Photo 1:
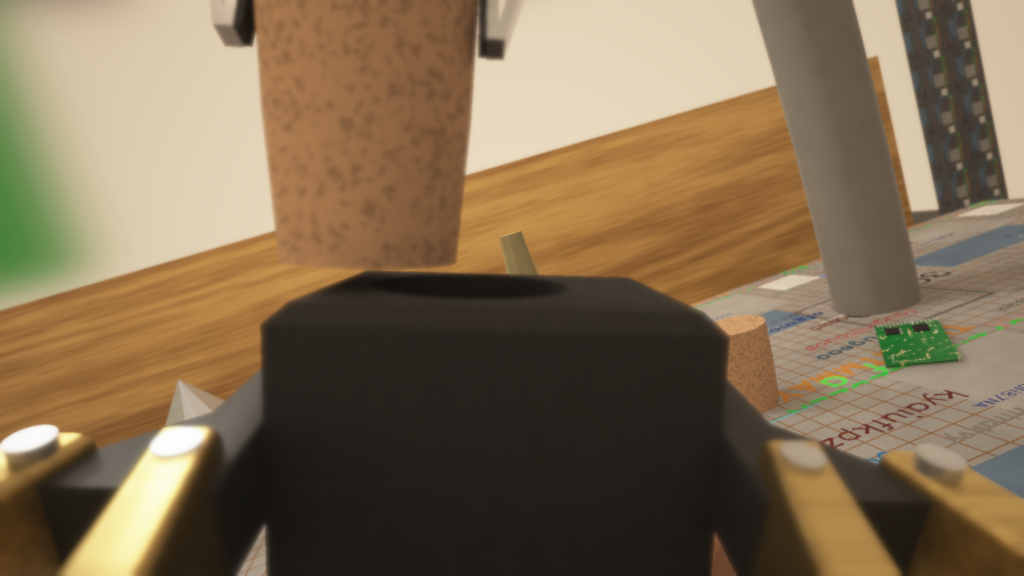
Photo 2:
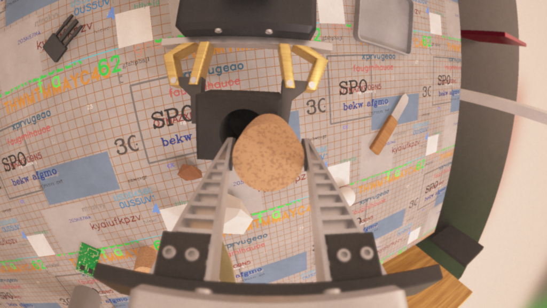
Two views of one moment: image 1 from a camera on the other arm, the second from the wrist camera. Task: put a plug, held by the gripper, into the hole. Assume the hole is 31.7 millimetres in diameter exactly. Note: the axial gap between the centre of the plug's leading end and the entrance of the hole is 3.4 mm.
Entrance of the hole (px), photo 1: (471, 284)
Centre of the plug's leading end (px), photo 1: (370, 260)
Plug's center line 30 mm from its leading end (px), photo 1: (371, 66)
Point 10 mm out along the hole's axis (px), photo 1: (472, 222)
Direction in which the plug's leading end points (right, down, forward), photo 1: [-0.03, 0.99, 0.12]
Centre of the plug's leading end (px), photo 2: (268, 135)
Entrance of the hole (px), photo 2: (243, 133)
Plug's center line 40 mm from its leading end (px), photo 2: (268, 155)
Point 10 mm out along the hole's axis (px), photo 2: (241, 137)
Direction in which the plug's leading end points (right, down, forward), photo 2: [-0.02, -0.32, 0.95]
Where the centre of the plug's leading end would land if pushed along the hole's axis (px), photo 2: (268, 133)
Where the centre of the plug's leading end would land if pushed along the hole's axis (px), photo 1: (370, 282)
